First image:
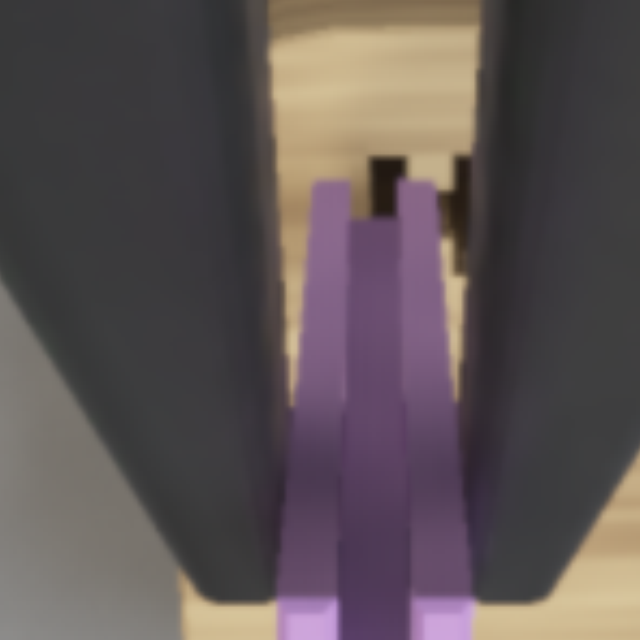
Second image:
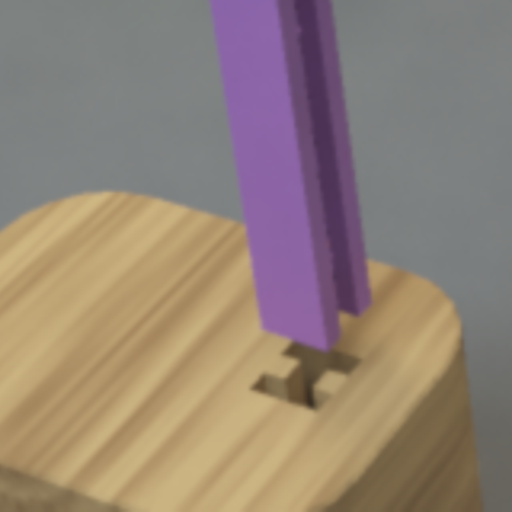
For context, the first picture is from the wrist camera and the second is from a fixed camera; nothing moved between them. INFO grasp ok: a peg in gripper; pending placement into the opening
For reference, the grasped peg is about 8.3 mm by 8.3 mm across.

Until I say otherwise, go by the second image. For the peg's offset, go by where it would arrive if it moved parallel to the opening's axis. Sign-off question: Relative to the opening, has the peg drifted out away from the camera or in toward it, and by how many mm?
Out away from the camera, 3.5 mm
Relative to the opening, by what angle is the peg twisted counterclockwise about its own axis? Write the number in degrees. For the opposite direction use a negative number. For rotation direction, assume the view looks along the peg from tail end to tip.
-1
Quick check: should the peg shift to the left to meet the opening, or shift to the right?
It should shift to the left.
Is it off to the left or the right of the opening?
right
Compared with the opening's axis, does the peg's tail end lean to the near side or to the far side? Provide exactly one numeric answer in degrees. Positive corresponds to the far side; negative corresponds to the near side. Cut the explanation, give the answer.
0
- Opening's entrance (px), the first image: [430, 216]
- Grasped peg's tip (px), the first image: [374, 239]
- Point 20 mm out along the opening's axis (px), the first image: [436, 286]
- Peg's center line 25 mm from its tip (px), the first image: [374, 333]
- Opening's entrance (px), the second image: [306, 374]
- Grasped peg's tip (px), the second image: [317, 319]
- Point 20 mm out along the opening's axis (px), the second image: [282, 217]
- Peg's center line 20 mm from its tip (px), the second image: [294, 162]
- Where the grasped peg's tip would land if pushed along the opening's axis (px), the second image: [322, 348]
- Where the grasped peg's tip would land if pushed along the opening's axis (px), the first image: [374, 226]
